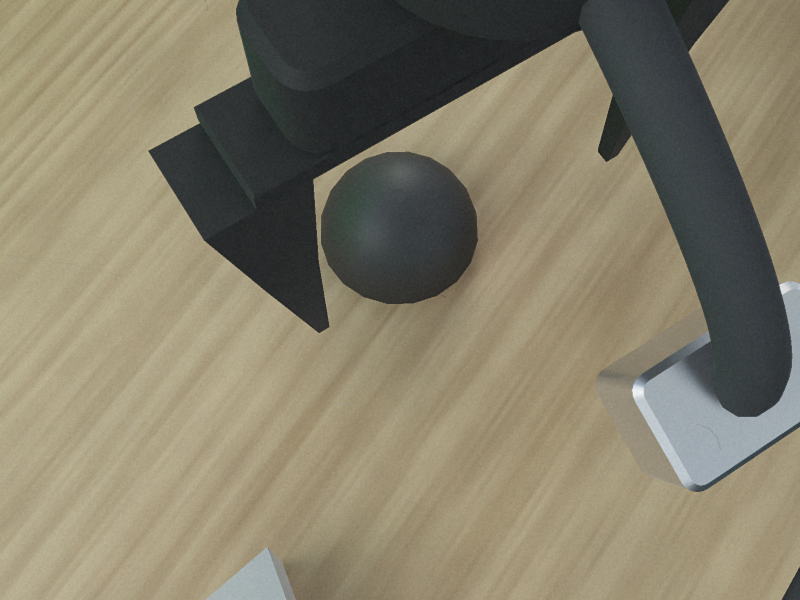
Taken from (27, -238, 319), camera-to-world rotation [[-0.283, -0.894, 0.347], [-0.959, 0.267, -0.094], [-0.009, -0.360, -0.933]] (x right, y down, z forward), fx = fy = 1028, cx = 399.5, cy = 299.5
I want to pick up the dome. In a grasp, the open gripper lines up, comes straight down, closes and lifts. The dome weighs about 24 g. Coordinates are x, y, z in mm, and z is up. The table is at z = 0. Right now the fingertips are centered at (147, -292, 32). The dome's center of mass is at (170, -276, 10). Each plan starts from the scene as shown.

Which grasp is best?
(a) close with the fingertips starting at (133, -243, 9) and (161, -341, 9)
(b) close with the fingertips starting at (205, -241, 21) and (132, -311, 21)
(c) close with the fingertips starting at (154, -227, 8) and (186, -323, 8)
(c)
